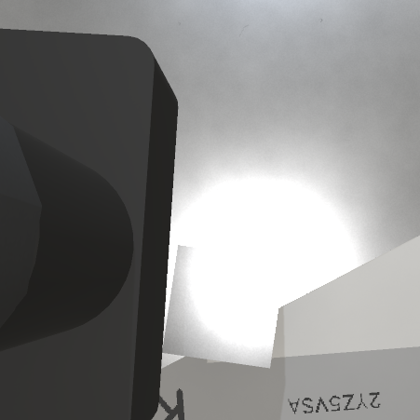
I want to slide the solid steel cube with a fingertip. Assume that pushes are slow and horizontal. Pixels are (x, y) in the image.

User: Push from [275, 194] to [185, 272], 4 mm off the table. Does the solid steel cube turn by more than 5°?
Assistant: Yes
